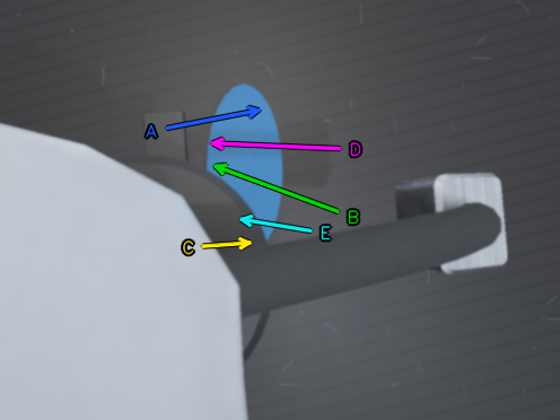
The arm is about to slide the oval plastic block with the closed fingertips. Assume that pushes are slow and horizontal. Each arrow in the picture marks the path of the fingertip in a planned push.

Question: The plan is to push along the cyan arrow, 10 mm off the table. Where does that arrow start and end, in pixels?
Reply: From [310, 230] to [241, 219]

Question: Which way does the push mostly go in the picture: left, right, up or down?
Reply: left

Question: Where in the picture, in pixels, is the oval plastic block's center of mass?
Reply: [244, 170]

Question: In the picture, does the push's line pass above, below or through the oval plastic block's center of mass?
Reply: Below it

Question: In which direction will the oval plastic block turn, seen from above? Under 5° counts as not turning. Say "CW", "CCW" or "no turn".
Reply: CW
